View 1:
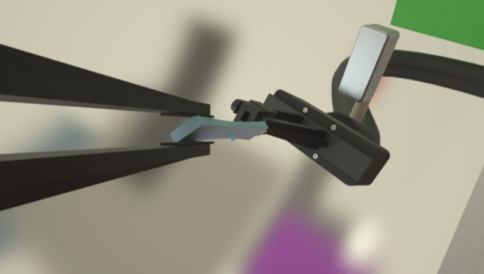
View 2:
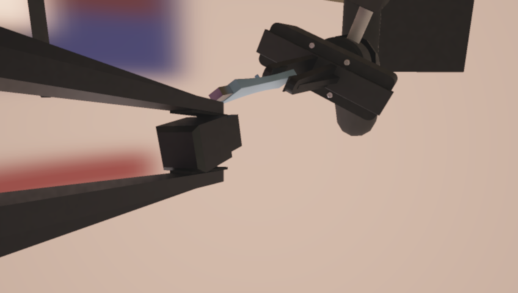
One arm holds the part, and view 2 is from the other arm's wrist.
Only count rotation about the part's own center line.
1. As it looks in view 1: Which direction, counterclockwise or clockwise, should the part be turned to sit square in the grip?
clockwise
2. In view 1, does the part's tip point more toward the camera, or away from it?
away
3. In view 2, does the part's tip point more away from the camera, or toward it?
toward
